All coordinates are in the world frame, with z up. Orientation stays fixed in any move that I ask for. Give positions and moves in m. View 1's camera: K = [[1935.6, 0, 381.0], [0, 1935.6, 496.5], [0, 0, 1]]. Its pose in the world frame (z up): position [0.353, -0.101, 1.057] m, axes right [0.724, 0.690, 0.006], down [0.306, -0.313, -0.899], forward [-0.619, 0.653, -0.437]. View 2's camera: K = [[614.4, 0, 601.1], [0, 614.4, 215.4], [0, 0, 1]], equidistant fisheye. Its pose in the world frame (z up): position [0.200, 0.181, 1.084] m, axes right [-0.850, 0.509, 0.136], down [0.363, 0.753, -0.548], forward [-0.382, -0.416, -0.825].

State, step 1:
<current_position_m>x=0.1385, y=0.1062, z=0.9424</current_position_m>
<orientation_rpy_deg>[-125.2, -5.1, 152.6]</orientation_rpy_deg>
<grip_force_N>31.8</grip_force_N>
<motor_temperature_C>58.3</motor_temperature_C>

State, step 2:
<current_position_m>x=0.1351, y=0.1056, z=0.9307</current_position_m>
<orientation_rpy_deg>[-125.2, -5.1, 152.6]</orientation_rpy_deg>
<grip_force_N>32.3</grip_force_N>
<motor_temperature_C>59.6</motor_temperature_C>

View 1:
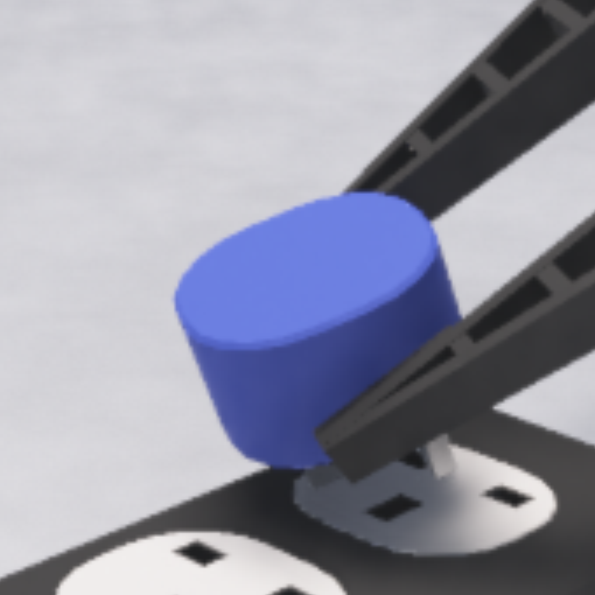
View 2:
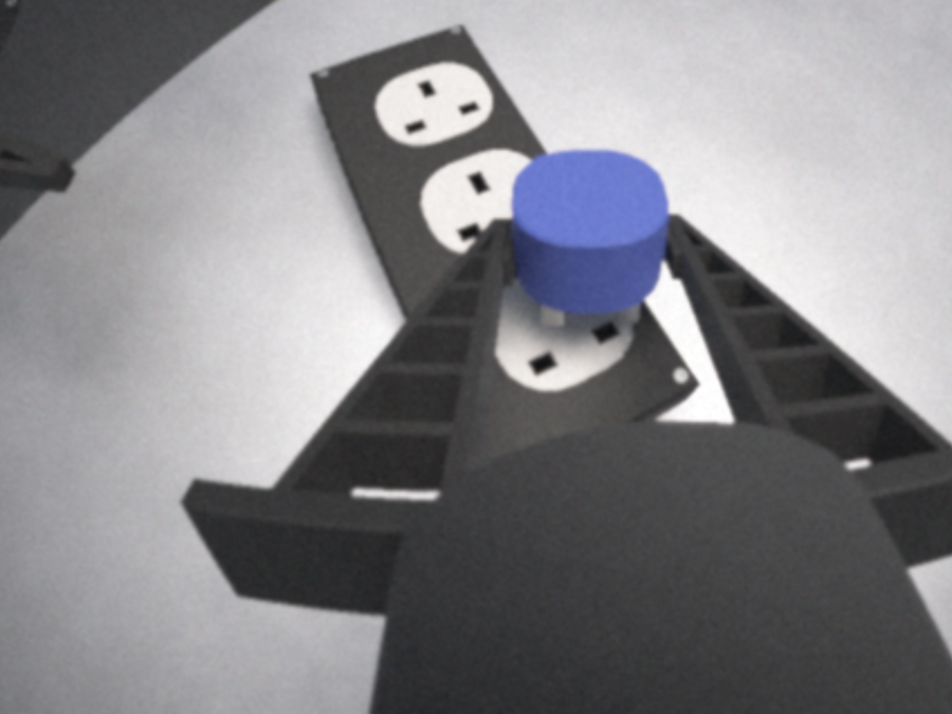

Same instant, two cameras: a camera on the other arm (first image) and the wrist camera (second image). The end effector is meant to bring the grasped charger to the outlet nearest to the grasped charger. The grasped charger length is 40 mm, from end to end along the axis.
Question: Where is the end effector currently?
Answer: x=0.1351, y=0.1056, z=0.9307
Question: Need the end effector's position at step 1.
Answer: x=0.1385, y=0.1062, z=0.9424
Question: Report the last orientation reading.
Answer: [-125.2, -5.1, 152.6]
